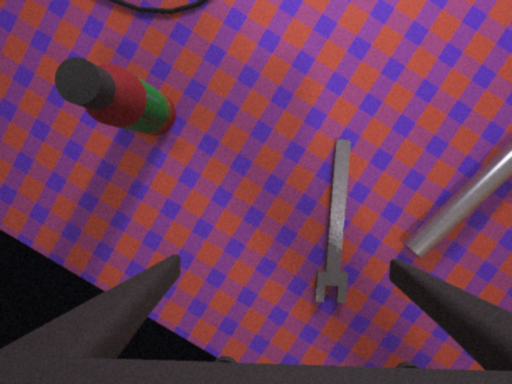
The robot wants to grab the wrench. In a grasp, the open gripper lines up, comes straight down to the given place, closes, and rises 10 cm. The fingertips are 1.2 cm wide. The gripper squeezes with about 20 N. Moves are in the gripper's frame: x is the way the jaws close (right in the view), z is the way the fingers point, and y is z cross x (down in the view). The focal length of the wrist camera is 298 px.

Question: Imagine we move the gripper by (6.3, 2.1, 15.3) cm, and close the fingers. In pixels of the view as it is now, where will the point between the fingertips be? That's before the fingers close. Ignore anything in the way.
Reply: (336, 234)

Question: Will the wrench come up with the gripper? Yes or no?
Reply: No
